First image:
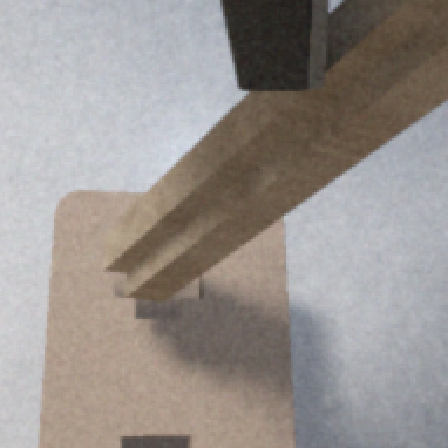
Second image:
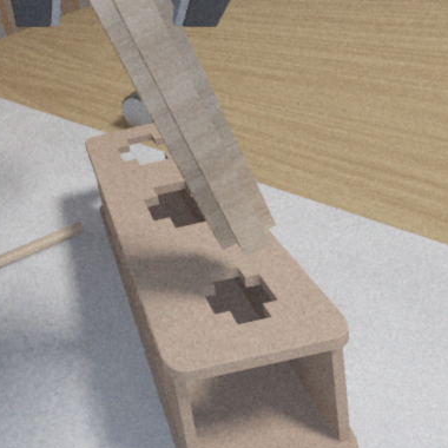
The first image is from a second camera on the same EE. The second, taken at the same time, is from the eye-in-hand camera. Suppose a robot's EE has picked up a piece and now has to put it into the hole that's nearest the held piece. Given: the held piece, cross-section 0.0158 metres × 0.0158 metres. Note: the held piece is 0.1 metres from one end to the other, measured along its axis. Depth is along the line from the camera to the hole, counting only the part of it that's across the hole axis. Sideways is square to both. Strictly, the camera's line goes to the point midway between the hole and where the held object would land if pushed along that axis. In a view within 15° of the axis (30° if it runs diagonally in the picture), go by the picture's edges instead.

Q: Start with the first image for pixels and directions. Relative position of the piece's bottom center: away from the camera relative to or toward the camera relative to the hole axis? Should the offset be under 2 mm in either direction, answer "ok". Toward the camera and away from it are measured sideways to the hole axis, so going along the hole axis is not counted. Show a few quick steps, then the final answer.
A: The first image: bottom at [145, 257], hole at [158, 274]
The second image: bottom at [242, 227], hole at [237, 293]
Let g be the gap along the axis, d the offset away from the first image's camera, and s the offset to the right in the first image
s ≈ -3.7 mm
In the first image it looks 1.7 mm out along the axis: 0.27 g + 0.96 d + 0.04 s = 1.7
In the second image it looks 16.0 mm out along the axis: 0.7 g - 0.72 d + 0.03 s = 16.0
Solving: g = 19.4 mm, d = -3.5 mm
=> Toward
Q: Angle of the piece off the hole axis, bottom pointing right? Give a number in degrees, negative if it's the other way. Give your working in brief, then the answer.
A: Bottom at [145, 257]
50 mm back along its center line: [289, 137]
If it were straight, that would be at [189, 154]
The difference has a component of 84.7 px right
At about 7.47 px/mm, that's 84.7 / 7.47 = 11.3 mm
Its top leans asin(11.3 / 50) = 13° that way, so its bottom points left
=> -13
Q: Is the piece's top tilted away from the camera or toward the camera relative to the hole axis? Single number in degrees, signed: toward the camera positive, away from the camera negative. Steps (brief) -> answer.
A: Bottom at [145, 257]
50 mm back along its center line: [289, 137]
If it were straight, that would be at [189, 154]
The difference has a component of 64.8 px away from the camera
At about 6.76 px/mm, that's 64.8 / 6.76 = 9.6 mm
Its top leans asin(9.6 / 50) = 11° that way, so its bottom points toward the camera
=> -11
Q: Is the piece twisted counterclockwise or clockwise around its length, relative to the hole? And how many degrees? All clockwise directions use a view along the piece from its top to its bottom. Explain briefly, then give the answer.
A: Across its bottom, its midline runs from [144, 299] to [146, 216]
Matched to the hole, that would run from [145, 299] to [145, 216]
So it's rolled about 2° clockwise
=> Clockwise, 2°
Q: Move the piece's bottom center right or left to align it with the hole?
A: Right
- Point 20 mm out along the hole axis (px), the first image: [172, 247]
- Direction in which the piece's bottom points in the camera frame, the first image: [-0.49, 0.47, 0.73]
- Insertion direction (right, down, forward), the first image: [-0.23, 0.43, 0.87]
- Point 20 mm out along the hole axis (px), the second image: [228, 234]
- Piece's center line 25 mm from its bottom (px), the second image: [209, 162]
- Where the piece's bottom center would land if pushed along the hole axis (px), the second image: [250, 284]
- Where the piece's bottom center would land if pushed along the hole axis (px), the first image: [134, 283]
